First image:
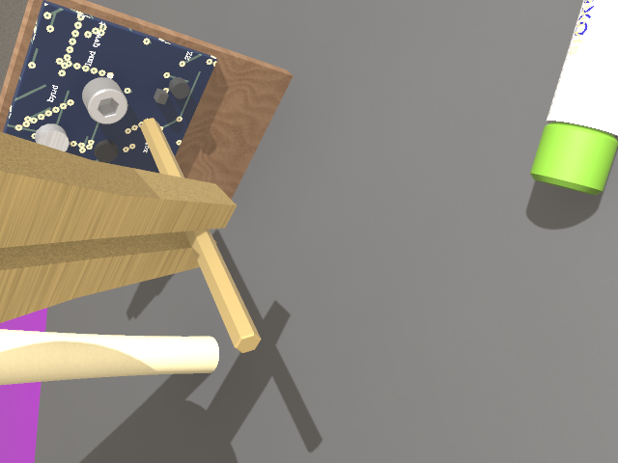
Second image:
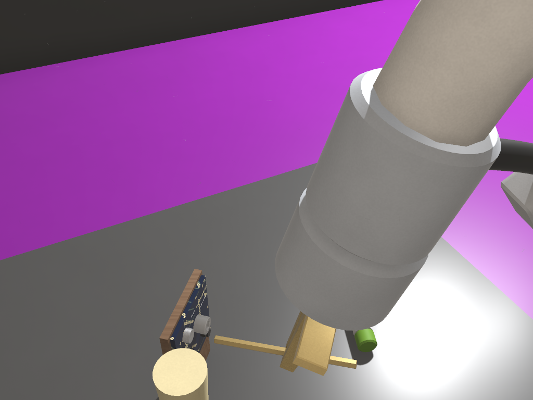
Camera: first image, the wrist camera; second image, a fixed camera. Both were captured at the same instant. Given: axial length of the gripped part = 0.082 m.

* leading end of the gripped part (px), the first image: (149, 125)
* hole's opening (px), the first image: (108, 107)
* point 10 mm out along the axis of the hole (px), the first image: (118, 126)
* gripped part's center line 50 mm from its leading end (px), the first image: (200, 237)
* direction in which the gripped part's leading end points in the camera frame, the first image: [-0.39, -0.59, 0.70]
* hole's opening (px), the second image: (208, 325)
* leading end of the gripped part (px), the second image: (215, 339)
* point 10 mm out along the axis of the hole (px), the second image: (224, 329)
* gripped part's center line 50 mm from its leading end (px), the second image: (299, 354)
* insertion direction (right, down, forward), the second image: [-0.97, -0.17, 0.20]
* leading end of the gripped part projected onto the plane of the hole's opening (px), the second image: (208, 337)
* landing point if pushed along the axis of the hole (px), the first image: (145, 118)
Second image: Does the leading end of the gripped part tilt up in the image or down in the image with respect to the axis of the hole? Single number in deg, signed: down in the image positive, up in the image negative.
3
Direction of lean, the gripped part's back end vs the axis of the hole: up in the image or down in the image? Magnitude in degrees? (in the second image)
up, 3°
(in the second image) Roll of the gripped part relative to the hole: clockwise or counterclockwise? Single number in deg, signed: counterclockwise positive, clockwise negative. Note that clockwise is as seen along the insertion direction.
-1
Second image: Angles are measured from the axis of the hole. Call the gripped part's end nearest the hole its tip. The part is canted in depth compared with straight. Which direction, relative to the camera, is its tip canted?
Away from the camera
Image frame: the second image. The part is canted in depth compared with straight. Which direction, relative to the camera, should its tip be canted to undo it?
Toward the camera
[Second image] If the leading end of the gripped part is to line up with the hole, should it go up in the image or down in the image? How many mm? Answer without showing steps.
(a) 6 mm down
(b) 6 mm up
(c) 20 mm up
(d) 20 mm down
b
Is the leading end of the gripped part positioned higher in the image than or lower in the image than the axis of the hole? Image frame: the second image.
lower
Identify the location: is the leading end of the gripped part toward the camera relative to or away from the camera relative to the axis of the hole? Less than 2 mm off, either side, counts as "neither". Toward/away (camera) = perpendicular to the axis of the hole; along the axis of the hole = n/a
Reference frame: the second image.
away
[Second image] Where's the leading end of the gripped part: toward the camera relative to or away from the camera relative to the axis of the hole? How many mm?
away, 8 mm
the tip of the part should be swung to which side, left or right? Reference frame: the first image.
left
